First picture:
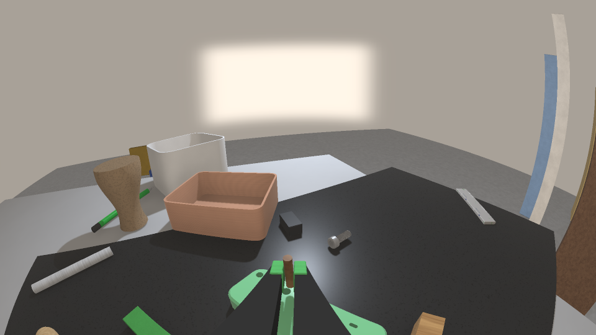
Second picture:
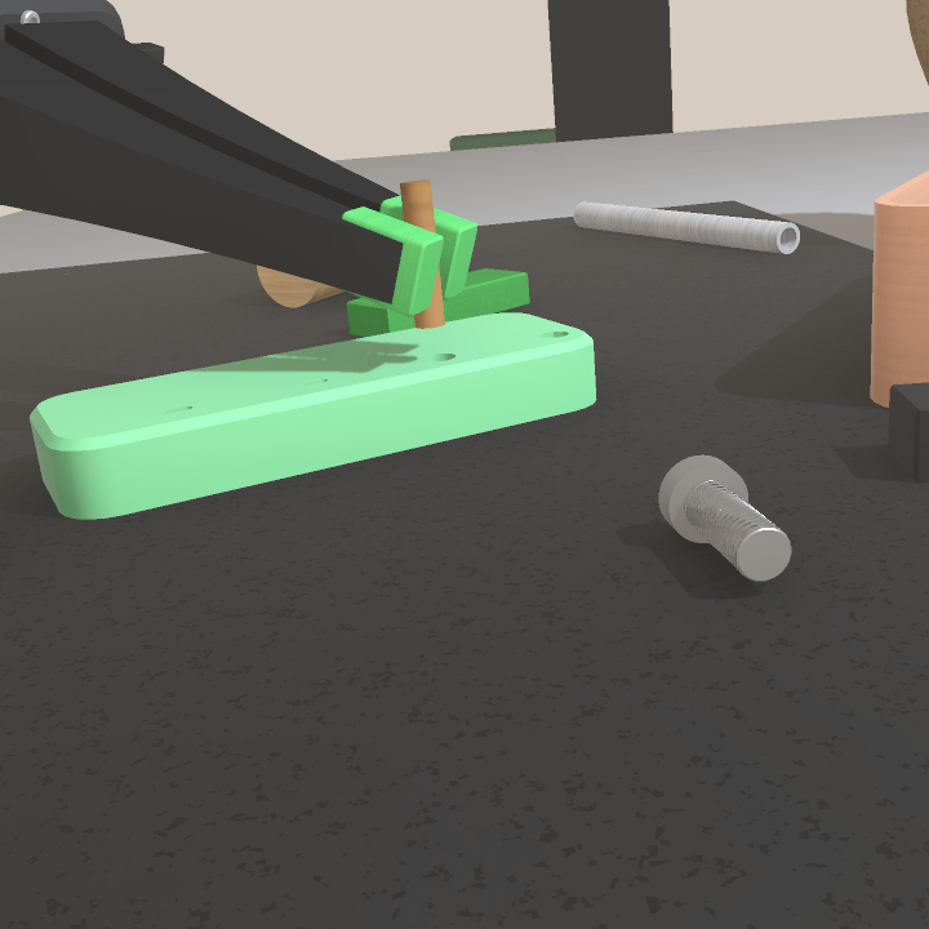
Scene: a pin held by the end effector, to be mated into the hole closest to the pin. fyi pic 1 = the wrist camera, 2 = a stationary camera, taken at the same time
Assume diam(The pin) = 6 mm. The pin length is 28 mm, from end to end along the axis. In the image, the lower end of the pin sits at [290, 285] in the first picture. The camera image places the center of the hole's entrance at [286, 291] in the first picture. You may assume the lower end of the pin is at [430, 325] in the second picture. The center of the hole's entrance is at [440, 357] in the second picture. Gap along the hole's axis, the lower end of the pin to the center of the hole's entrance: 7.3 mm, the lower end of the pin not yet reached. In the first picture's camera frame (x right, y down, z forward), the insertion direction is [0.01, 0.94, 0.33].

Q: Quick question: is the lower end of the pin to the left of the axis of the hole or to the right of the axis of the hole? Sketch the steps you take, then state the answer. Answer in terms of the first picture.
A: Tip at [290, 285], hole at [286, 291]
Gap along the axis ≈ 7.3 mm
Pushed straight in, it lands at [290, 291]
Its miss has a component of 4.4 px to the right
Scale that way ≈ 1.38 px/mm
Offset = 4.4 / 1.38 = 3.2 mm
Answer: right

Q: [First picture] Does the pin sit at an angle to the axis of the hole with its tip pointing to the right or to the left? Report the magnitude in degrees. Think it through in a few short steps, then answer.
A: Tip at [290, 285]
20 mm back along its center line: [288, 266]
If it were straight, that would be at [289, 266]
The difference has a component of 1.1 px to the left
At about 1.54 px/mm, that's 1.1 / 1.54 = 0.7 mm
Its top leans asin(0.7 / 20) = 2° that way, so its tip points to the right
Answer: right, 2°
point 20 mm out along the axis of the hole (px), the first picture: [285, 273]
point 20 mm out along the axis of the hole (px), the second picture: [430, 259]
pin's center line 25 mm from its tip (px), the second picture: [416, 198]
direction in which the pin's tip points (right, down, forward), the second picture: [0.10, 0.96, 0.28]
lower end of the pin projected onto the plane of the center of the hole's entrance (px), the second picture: [433, 361]
